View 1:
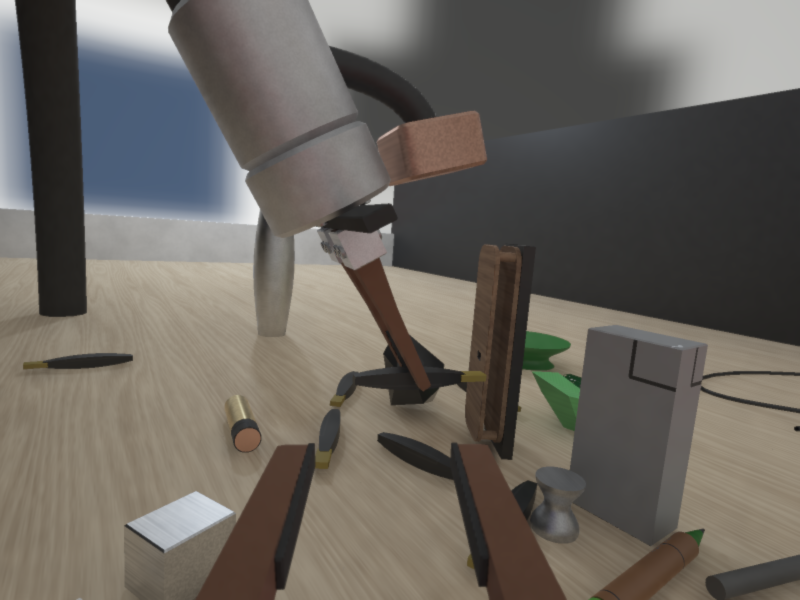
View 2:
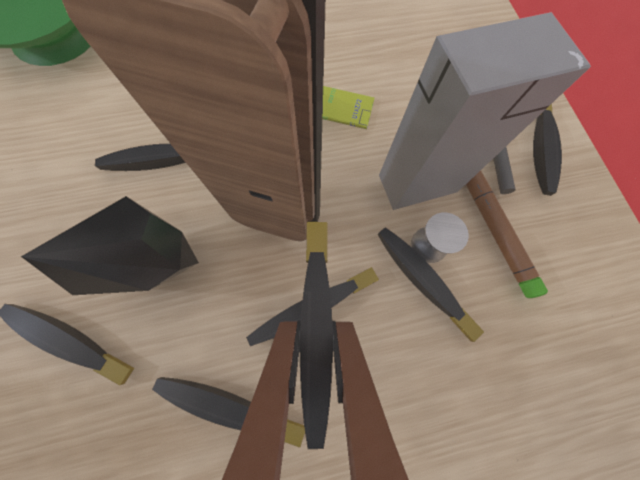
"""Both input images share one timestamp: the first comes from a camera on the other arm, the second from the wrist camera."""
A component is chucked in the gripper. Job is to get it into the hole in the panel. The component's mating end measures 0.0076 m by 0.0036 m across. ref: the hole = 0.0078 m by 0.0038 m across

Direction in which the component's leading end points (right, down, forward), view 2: [0.00, -0.95, 0.31]
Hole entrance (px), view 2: [260, 196]
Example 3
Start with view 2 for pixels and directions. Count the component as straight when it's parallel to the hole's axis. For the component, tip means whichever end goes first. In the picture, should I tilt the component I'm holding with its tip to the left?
No
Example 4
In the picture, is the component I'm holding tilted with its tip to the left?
Yes
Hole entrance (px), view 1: [479, 355]
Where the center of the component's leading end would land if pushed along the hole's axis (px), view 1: [486, 376]
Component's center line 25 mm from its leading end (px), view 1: [439, 377]
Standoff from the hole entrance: 2.2 mm
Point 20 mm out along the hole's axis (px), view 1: [444, 353]
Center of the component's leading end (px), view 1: [482, 376]
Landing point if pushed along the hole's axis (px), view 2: [318, 218]
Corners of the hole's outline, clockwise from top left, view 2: [249, 190], [270, 196], [271, 201], [251, 195]
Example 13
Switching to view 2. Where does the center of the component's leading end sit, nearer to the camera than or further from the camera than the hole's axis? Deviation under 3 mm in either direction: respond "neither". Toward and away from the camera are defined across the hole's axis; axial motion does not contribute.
neither
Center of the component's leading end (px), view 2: [317, 223]
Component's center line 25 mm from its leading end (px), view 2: [316, 292]
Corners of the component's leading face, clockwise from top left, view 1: [479, 370], [486, 374], [486, 381], [478, 377]
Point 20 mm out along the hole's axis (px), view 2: [239, 247]
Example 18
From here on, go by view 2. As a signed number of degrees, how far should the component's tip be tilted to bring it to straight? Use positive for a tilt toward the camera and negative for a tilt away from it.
+5°
